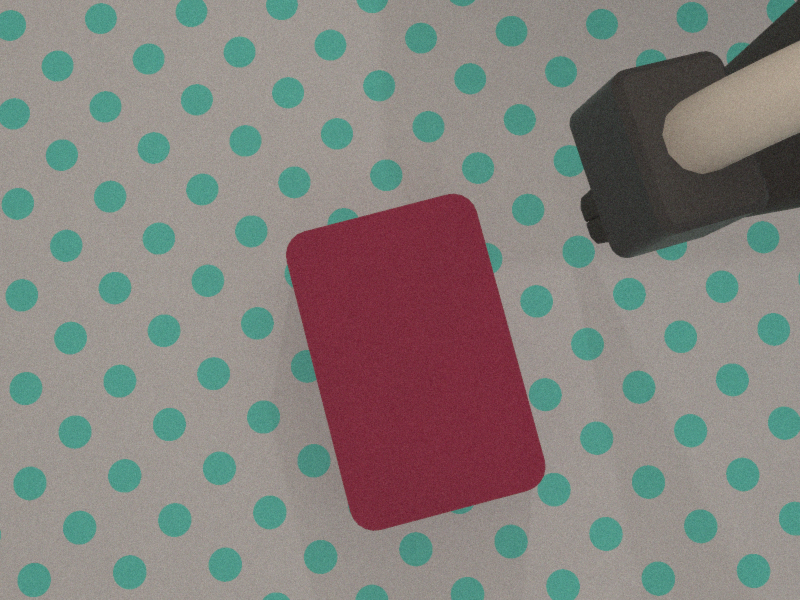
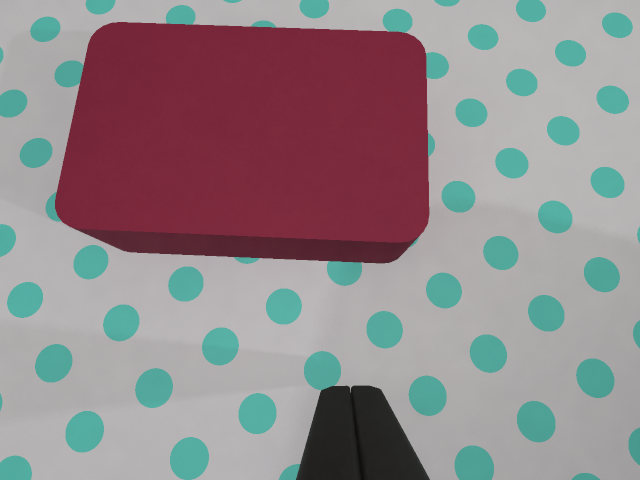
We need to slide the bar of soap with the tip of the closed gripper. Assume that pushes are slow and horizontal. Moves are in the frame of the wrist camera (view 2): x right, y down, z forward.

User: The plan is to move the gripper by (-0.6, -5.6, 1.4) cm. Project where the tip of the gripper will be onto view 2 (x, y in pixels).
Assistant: (326, 171)

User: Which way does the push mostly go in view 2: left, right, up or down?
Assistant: up

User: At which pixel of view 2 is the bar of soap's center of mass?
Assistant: (257, 148)

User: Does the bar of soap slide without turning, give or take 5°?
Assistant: No
